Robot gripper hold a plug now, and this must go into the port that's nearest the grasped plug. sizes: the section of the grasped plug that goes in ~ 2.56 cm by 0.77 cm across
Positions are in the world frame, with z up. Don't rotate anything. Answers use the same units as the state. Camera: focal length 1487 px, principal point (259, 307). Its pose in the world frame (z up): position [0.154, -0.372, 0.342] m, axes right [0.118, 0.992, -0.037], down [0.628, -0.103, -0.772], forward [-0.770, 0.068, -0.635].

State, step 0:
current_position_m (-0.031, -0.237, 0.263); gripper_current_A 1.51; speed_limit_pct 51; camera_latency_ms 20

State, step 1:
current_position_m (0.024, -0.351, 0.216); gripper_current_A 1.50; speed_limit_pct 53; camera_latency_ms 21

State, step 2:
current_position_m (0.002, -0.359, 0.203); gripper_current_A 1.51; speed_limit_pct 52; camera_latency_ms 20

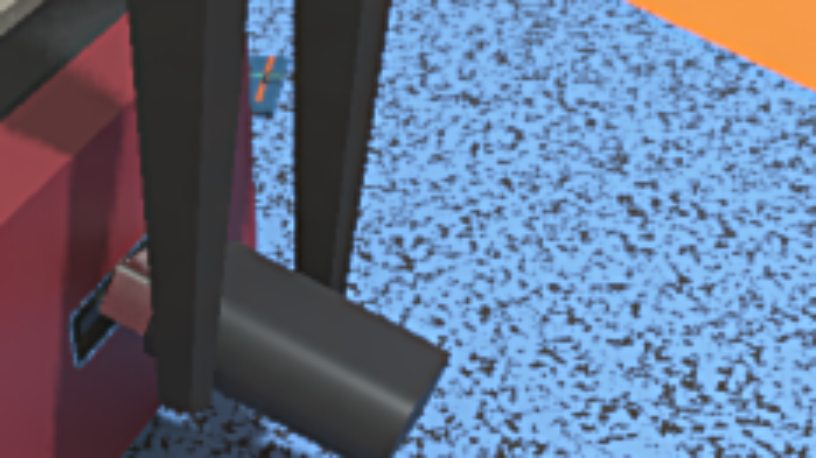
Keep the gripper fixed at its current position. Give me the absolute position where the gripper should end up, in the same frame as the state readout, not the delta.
(0.002, -0.359, 0.203)
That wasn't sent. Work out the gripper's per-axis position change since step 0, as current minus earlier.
(0.033, -0.122, -0.060)
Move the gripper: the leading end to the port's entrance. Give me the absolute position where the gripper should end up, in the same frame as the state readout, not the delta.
(0.002, -0.362, 0.200)
